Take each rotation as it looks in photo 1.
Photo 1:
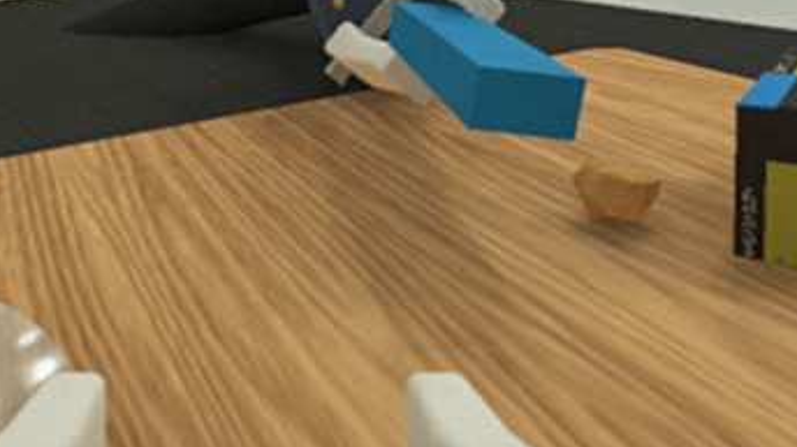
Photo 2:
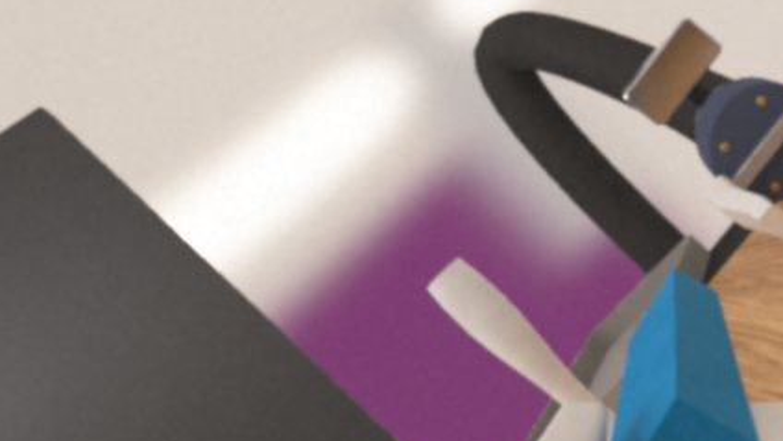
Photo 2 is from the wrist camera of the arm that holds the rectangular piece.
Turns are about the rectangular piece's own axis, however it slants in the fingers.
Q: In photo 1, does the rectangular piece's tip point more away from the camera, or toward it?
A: Toward
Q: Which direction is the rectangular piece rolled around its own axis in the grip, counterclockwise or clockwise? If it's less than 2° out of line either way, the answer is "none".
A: Counterclockwise
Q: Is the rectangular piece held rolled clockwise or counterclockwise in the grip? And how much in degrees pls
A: Counterclockwise, 31°
